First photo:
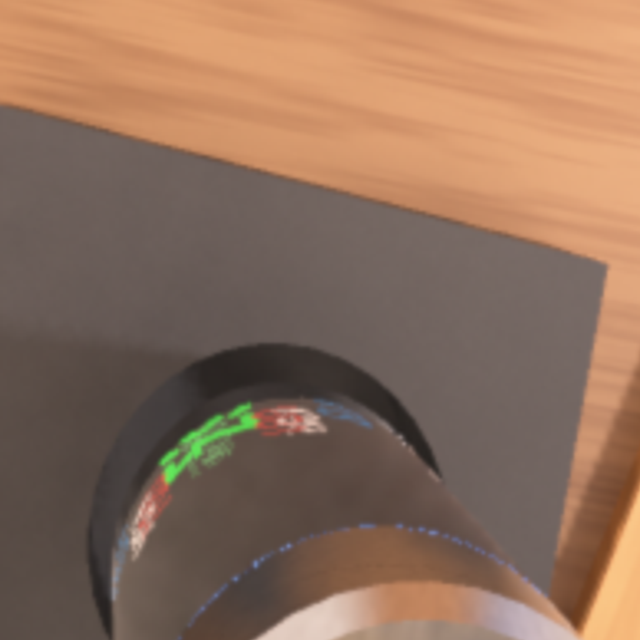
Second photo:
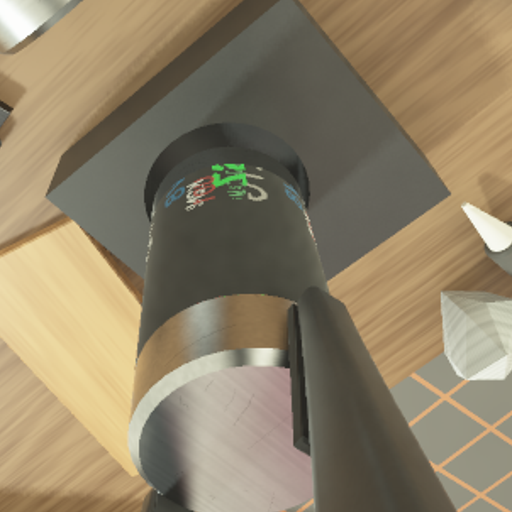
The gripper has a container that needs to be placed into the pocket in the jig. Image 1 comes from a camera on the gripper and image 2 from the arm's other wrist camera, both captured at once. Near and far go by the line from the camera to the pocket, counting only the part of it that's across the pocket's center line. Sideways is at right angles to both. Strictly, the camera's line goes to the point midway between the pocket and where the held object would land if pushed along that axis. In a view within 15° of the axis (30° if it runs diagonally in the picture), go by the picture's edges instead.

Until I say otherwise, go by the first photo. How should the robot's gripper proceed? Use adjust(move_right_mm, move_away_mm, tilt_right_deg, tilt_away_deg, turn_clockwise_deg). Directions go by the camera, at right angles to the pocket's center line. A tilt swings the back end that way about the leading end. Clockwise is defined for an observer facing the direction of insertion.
adjust(0.1, -0.2, 0, 0, 0)
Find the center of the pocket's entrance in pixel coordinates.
(271, 536)
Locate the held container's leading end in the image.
(278, 556)
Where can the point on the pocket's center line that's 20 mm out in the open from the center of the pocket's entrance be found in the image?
(292, 588)
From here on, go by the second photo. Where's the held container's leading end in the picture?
(228, 210)
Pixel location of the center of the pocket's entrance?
(227, 197)
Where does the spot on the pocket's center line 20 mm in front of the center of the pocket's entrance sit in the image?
(231, 235)
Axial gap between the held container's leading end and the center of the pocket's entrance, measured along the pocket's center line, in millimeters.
7.4 mm
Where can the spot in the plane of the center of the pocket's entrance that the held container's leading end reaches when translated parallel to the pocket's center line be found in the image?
(227, 197)
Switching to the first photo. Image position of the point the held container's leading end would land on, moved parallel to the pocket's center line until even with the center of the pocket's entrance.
(270, 538)
